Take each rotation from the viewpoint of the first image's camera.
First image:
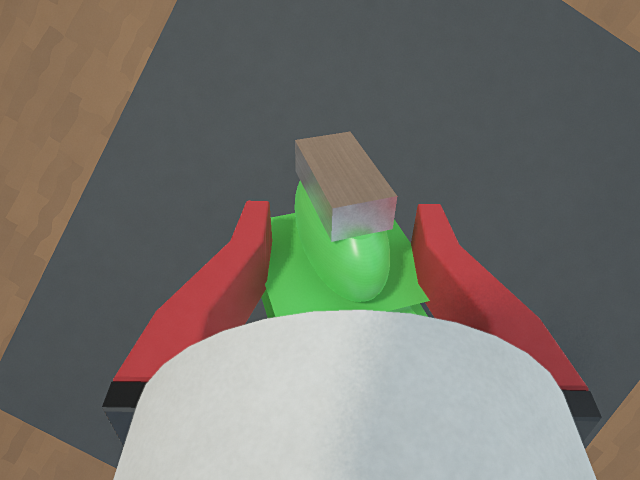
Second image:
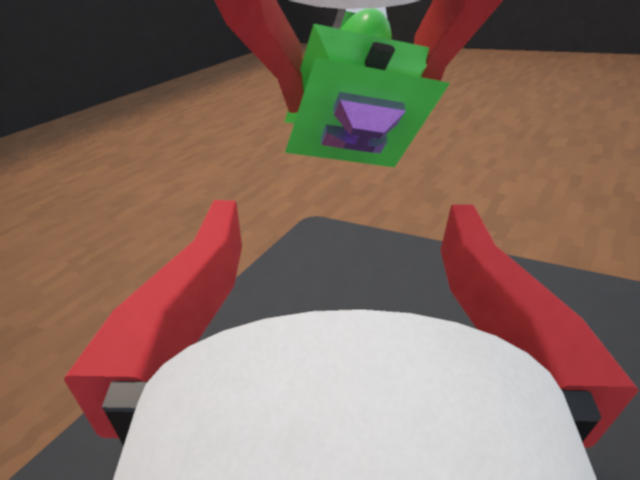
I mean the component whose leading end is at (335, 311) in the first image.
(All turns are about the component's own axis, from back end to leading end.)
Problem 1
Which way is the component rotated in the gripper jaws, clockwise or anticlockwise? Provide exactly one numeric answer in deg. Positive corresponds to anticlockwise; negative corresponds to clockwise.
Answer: 19
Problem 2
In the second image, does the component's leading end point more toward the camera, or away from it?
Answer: toward
